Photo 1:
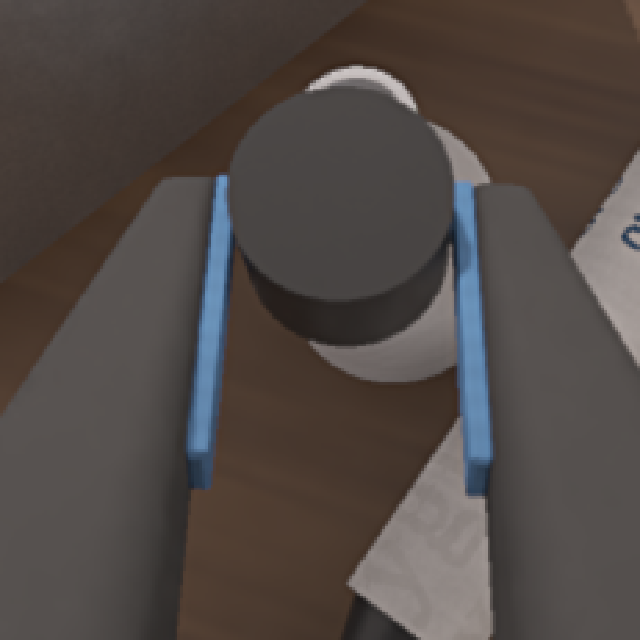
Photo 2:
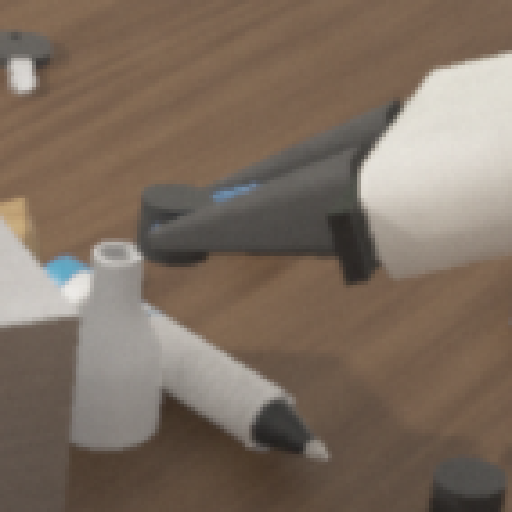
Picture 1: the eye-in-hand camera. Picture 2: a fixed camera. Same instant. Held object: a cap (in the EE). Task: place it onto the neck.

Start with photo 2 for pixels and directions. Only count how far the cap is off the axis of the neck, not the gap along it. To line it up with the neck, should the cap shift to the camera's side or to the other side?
the other side

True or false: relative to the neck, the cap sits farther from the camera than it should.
False
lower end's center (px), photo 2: x=171, y=252
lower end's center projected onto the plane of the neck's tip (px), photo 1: x=350, y=258
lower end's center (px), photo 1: x=347, y=248

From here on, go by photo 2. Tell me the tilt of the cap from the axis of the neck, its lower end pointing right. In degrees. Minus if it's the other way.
-1
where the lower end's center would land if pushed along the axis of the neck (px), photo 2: x=170, y=262
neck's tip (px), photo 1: x=353, y=125
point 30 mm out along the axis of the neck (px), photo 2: x=129, y=139
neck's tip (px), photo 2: x=118, y=252
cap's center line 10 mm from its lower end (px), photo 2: x=176, y=214
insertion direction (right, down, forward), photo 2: [-0.15, 0.93, 0.34]

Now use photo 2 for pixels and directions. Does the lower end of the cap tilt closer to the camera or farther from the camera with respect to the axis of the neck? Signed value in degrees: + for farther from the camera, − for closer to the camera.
-4

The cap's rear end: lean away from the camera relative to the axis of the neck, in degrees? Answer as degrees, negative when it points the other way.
4
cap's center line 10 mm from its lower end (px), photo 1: x=342, y=209

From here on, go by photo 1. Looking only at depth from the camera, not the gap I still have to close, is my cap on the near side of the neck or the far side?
It's on the near side.

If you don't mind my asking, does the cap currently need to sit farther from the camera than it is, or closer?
farther
